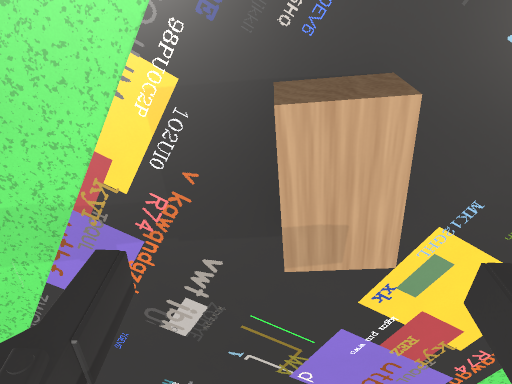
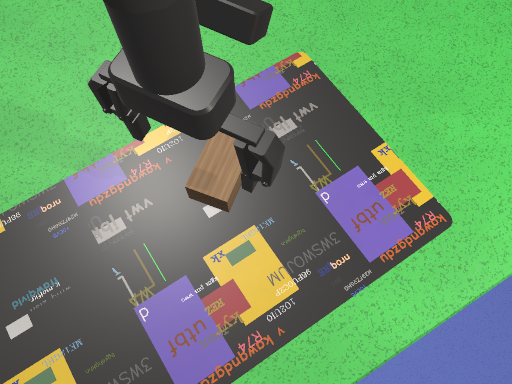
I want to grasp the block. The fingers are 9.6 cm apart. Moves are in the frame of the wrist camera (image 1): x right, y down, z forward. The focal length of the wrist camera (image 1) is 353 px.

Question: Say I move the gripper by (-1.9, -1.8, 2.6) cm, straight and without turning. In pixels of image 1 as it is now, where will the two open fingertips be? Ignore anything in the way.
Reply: (103, 205) and (371, 213)

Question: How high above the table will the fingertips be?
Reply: 1.8 cm

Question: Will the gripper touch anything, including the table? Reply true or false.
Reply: true
